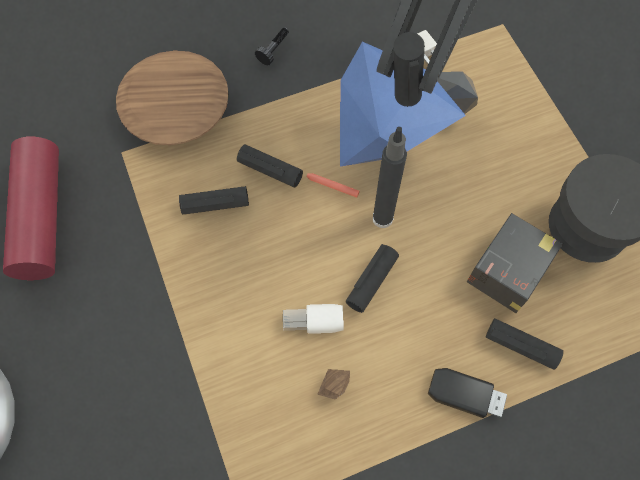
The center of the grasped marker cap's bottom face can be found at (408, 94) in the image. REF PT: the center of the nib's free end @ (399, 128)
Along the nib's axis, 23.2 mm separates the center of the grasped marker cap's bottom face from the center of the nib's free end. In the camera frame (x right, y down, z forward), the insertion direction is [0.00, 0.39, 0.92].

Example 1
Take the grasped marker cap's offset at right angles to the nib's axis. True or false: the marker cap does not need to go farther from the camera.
True

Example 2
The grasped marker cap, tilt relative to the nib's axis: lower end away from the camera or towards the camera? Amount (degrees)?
Away, 9.6°

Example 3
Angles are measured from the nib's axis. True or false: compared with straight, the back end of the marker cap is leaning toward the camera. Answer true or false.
true

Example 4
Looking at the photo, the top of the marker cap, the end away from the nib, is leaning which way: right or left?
left

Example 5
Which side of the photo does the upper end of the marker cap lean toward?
The left.
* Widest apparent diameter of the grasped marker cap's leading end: 27 px
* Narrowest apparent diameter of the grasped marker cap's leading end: 25 px
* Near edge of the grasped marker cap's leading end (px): (406, 106)
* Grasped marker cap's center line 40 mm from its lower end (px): (408, 52)
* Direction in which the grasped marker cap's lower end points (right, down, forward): [0.11, 0.25, 0.96]
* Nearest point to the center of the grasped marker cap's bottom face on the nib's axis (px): (404, 103)
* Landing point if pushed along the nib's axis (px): (403, 120)
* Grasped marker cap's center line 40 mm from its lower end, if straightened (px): (418, 40)
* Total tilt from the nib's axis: 10.6°
